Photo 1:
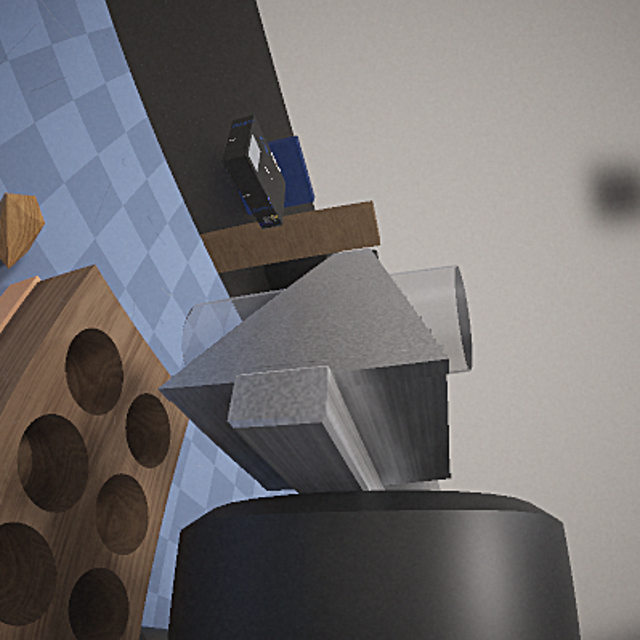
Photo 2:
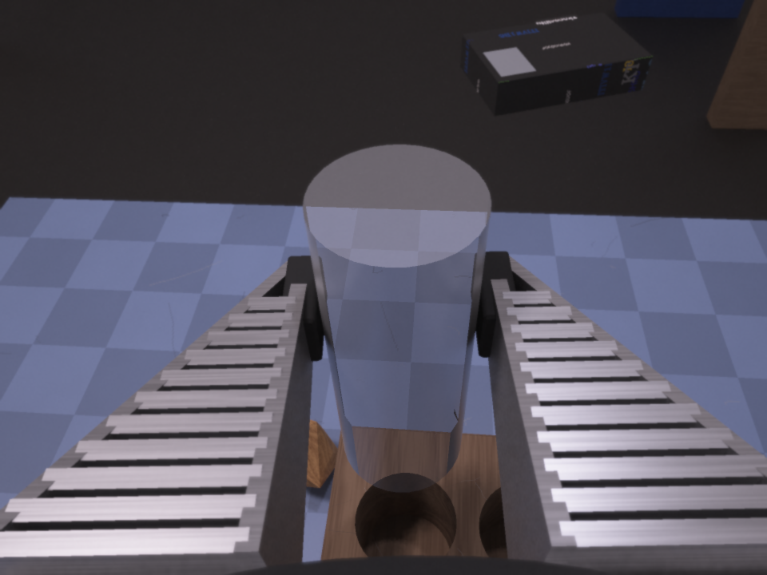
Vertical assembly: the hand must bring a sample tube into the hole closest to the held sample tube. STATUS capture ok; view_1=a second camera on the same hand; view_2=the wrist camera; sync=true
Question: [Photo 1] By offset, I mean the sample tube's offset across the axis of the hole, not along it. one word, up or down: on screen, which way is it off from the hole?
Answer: up

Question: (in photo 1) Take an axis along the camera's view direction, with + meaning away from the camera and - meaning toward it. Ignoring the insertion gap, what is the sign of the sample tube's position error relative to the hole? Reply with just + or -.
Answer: +

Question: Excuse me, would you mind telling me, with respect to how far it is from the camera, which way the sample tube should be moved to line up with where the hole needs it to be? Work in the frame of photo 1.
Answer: Nearer the camera

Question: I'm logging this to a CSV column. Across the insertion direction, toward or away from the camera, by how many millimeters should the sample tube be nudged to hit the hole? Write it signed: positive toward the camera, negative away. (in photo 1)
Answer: 1.4
